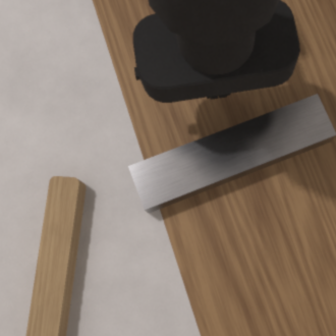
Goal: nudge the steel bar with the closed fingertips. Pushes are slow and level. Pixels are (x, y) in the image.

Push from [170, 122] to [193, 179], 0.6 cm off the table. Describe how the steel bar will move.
It slides, and turns counterclockwise by about 20° (seen from above).
